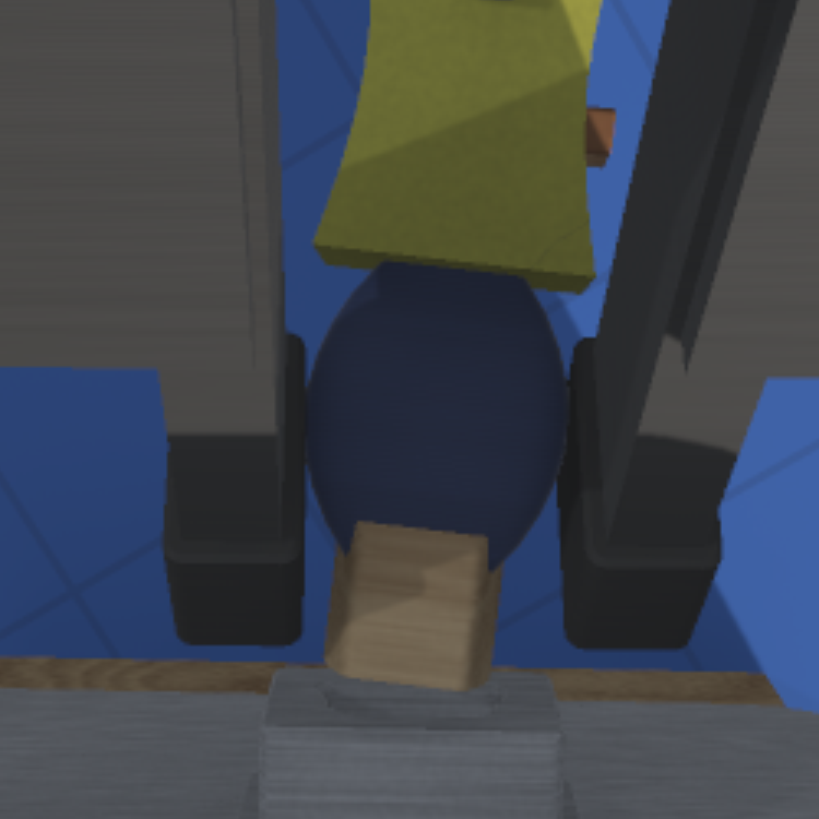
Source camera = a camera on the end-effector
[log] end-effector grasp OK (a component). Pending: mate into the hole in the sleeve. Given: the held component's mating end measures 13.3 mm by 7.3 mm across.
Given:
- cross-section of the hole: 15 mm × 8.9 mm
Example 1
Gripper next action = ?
Swing the component's rear end 6° left and 9° toward the camera, pivoting on its leading end. Move the component 0.6 mm right and 7.5 mm away from the camera. Then slide it straight in.
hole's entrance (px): [412, 698]
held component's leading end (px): [404, 678]
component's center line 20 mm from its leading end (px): [435, 422]
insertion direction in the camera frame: [-0.02, 0.98, 0.20]
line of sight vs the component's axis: 83°
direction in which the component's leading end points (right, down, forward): [-0.12, 0.99, 0.04]
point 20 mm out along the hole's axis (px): [417, 456]
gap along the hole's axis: 3.8 mm
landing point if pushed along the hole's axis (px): [403, 725]
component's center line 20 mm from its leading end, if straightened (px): [409, 423]
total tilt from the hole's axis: 11°
